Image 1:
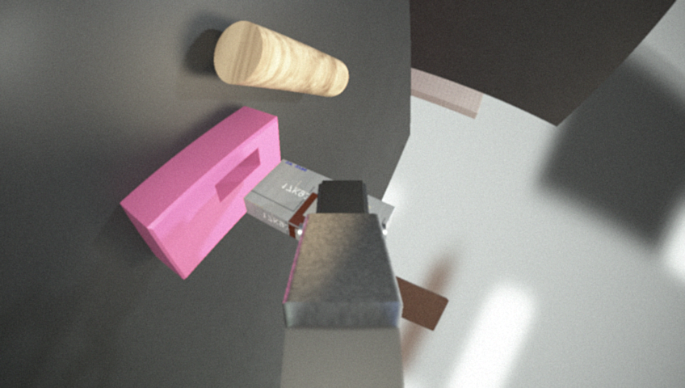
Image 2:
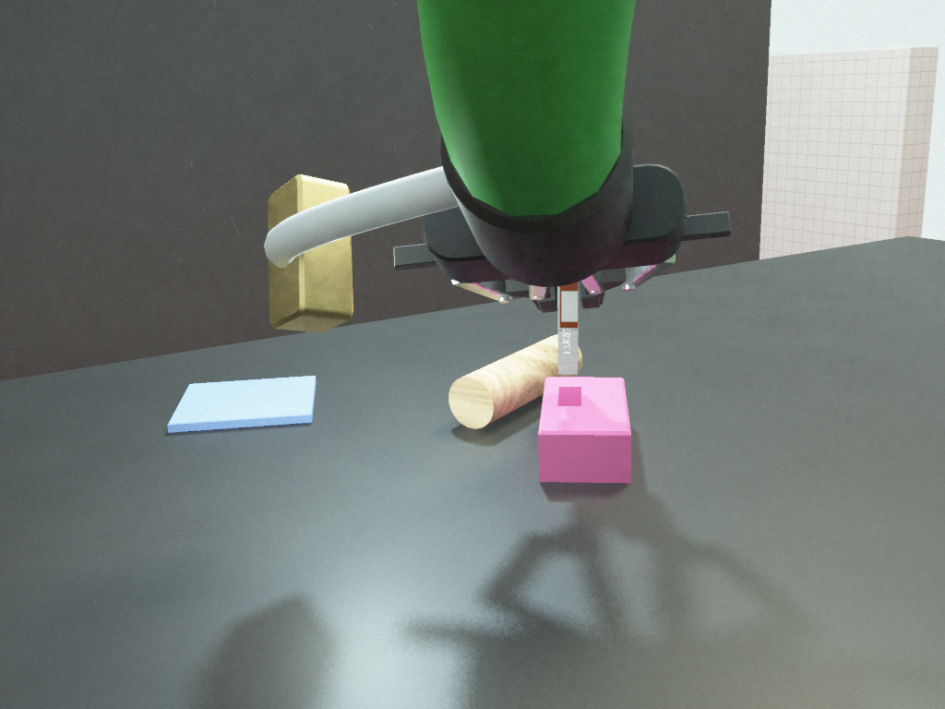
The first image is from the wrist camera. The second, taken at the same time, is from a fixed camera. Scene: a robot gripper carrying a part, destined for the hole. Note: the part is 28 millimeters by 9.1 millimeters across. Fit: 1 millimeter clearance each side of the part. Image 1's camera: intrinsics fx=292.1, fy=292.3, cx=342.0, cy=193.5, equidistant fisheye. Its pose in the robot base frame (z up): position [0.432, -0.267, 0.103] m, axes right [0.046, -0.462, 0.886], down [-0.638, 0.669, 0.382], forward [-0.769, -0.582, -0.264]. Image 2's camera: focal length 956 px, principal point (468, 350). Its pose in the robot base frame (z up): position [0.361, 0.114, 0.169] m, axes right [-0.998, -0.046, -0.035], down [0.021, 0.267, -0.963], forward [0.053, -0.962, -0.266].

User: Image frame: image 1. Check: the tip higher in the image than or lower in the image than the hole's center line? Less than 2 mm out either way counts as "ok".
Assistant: ok
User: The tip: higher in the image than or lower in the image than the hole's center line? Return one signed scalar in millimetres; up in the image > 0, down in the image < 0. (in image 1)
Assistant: 0.7
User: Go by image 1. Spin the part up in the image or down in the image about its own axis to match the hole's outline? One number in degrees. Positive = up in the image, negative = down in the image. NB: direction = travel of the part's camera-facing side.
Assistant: 0
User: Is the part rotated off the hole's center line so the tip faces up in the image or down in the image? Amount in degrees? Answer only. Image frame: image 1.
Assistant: 0°
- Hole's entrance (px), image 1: (239, 174)
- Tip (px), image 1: (264, 184)
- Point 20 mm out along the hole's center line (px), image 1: (273, 190)
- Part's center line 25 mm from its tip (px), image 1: (313, 207)
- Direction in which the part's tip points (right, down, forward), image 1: [-0.88, -0.39, 0.26]
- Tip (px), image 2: (568, 366)
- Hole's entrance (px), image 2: (569, 396)
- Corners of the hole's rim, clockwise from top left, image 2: (559, 386), (581, 386), (581, 406), (557, 406)
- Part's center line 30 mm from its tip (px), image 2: (568, 305)
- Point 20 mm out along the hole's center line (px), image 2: (569, 356)
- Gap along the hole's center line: 14.8 mm
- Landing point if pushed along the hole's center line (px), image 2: (568, 395)
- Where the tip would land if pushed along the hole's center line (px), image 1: (239, 172)
